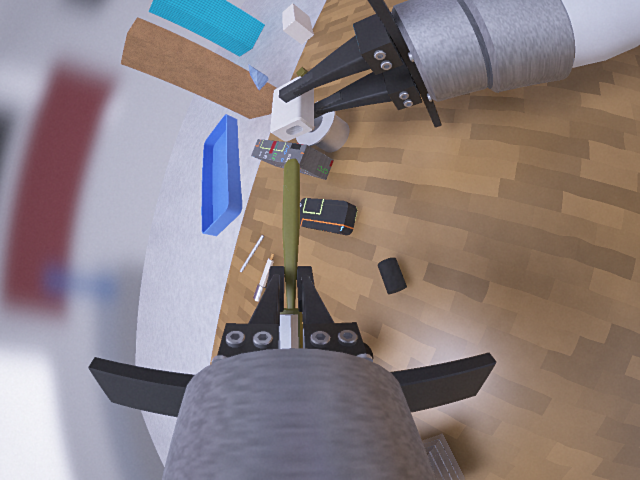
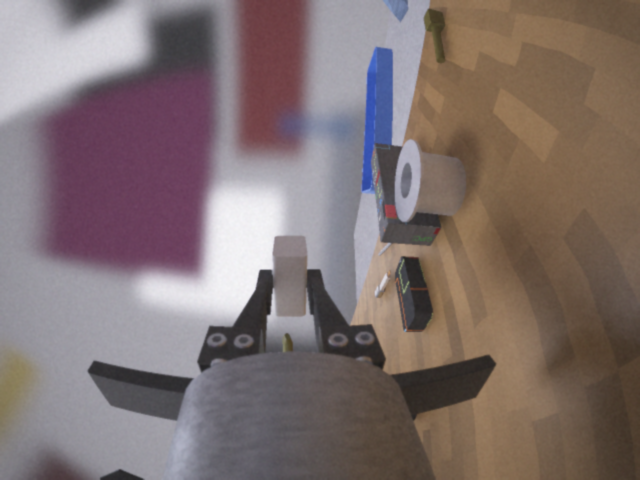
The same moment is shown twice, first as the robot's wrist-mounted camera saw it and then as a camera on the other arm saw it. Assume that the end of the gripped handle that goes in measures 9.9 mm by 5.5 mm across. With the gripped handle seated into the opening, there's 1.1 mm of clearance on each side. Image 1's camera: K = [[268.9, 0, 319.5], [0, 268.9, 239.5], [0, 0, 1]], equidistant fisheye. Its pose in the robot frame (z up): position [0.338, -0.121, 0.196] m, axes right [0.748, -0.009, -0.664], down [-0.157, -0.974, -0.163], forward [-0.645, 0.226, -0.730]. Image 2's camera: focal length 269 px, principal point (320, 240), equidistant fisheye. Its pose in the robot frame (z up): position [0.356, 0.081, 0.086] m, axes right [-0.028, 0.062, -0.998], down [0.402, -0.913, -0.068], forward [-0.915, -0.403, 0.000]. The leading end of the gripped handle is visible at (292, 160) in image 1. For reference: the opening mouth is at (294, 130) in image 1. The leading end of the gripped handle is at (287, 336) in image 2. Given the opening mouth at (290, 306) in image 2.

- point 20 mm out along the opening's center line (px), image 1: (293, 156)
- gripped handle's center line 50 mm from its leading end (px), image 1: (290, 242)
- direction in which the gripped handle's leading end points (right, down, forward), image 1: [-0.02, -0.98, 0.22]
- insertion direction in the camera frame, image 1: [-0.02, -0.98, 0.22]
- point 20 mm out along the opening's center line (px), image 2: (291, 331)
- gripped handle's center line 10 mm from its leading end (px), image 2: (287, 347)
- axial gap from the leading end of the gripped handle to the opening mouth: 24 mm
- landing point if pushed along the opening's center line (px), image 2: (286, 307)
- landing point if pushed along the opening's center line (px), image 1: (293, 128)
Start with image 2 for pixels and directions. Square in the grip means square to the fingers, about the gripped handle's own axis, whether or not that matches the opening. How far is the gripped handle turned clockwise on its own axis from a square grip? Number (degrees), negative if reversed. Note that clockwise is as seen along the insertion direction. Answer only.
-24
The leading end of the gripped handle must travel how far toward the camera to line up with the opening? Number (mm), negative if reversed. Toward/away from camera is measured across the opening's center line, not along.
-1
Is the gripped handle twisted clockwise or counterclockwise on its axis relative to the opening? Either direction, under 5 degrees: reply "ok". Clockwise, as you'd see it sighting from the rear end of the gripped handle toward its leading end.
clockwise
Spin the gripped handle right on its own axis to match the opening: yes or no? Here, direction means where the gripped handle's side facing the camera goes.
no
